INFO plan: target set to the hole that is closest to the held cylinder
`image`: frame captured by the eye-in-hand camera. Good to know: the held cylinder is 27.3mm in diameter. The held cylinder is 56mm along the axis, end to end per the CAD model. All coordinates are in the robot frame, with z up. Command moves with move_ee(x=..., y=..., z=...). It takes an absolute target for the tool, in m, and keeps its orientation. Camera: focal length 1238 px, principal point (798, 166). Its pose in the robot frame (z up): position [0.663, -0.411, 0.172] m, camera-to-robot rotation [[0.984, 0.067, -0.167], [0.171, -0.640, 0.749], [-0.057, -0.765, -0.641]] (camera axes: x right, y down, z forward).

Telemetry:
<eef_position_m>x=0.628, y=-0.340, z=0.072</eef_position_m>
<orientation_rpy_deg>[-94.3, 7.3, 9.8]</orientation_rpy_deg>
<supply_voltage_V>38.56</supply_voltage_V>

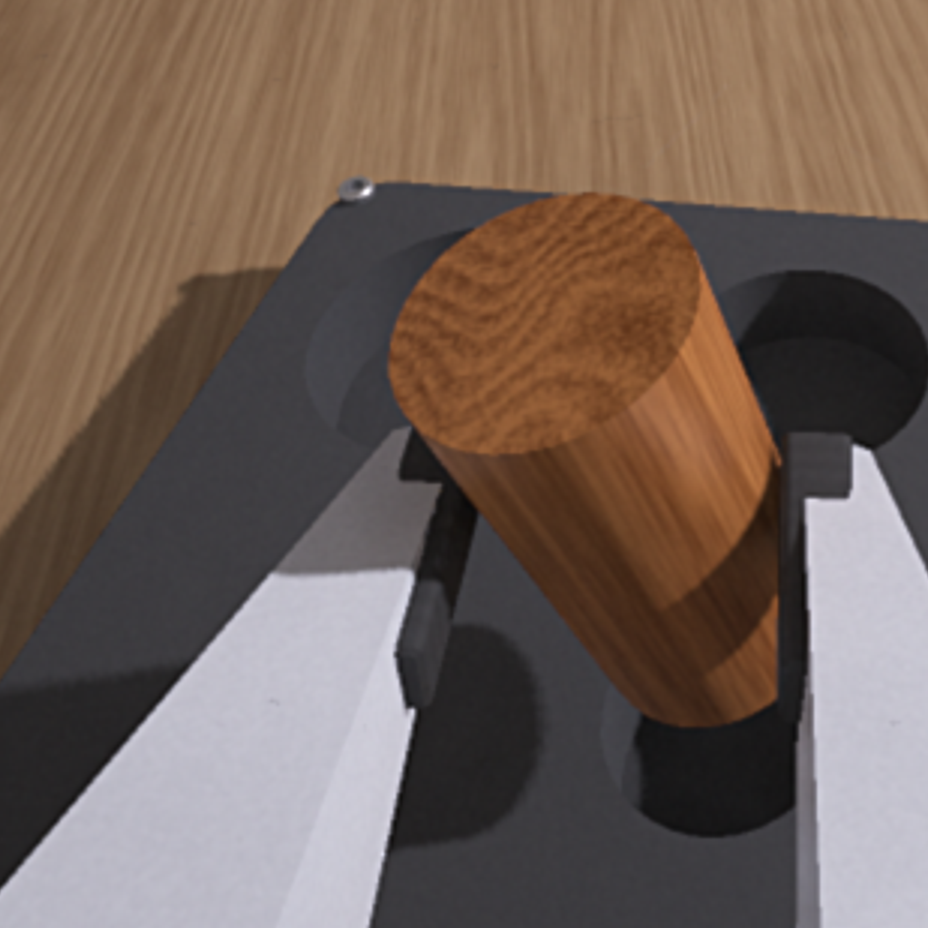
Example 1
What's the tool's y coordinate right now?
-0.340 m
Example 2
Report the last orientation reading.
[-94.3, 7.3, 9.8]
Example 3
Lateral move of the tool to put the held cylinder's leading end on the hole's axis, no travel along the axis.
move_ee(x=0.628, y=-0.342, z=0.072)
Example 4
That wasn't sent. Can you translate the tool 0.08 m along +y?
move_ee(x=0.628, y=-0.260, z=0.072)
